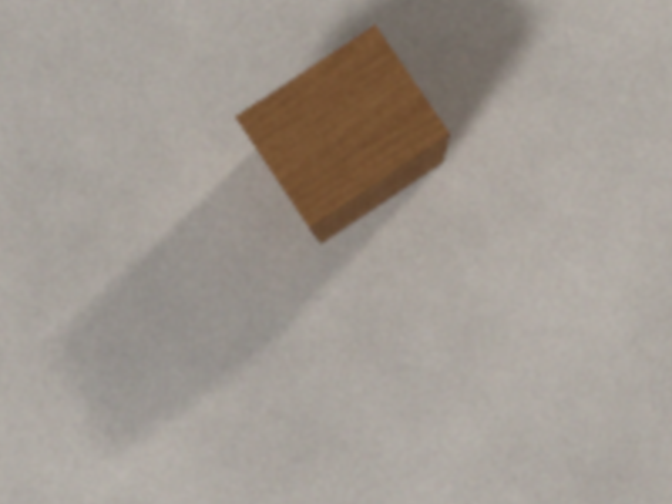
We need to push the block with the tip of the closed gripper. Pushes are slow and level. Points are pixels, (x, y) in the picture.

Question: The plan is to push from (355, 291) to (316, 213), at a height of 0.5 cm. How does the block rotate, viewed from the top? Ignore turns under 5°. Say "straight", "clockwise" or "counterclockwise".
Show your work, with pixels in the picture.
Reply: In the picture, it goes mostly up.
The center of mass is at (346, 141). Projected to the push's height, it's at (349, 152).
The push's line passes left of the center of mass.
Pushing up, left of the center of mass, turns it clockwise.
Answer: clockwise
